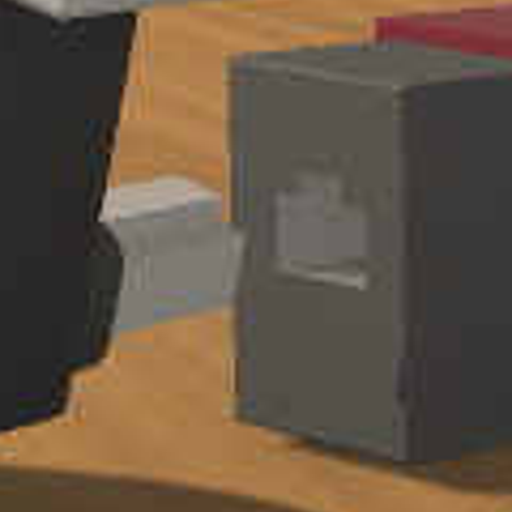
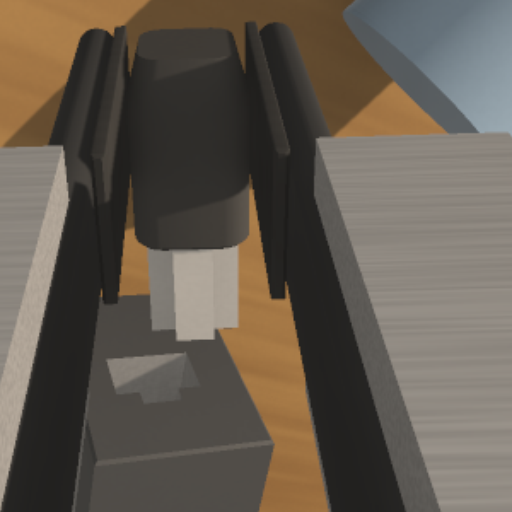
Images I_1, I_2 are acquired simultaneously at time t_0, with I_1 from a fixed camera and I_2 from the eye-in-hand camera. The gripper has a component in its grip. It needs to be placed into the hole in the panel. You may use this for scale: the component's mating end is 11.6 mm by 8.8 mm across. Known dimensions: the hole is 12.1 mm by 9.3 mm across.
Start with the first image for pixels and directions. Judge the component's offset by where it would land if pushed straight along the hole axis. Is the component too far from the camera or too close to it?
Too far from the camera, by 5 mm.
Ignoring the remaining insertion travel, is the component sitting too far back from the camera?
Yes.
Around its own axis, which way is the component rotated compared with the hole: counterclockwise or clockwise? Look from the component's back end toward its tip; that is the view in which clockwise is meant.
Clockwise
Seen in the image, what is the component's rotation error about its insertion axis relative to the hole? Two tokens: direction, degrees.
clockwise 16
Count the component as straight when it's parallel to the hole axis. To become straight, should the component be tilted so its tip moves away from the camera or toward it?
It should be tilted so its tip moves toward the camera.
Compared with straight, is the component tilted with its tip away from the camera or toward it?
It's tilted with its tip away from the camera.
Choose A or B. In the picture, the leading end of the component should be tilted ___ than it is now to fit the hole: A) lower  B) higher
A
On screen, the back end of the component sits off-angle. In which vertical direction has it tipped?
Down
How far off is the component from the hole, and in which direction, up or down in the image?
1 mm up
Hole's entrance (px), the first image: x=321, y=240
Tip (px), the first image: x=190, y=244
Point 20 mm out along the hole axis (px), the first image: x=123, y=271
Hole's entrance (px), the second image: x=152, y=372
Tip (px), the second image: x=194, y=314
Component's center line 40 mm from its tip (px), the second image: x=186, y=43
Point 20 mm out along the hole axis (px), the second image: x=170, y=253
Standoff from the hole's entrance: 10 mm
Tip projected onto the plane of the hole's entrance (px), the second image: x=185, y=370
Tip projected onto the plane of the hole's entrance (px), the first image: x=286, y=230
